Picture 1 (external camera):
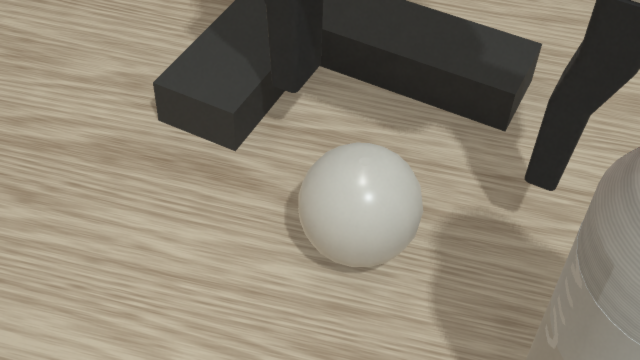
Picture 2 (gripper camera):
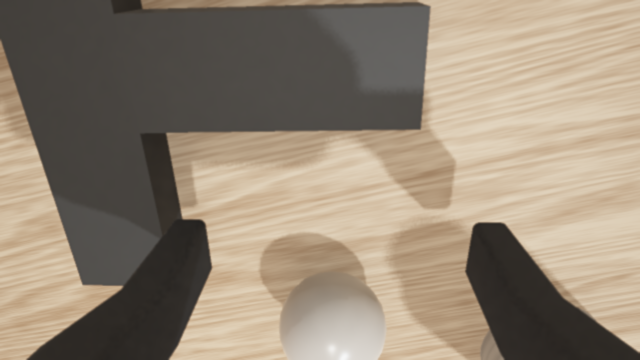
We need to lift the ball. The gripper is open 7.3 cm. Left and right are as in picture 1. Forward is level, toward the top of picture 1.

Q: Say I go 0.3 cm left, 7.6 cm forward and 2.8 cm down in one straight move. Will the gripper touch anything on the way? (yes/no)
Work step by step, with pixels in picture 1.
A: Path of the gripper's tip: (416, 117) to (386, 36)
Height above the table: 2.3 cm to -0.5 cm
After 1.9 cm, a finger hits the T-shaped part at (272, 61).
Answer: yes
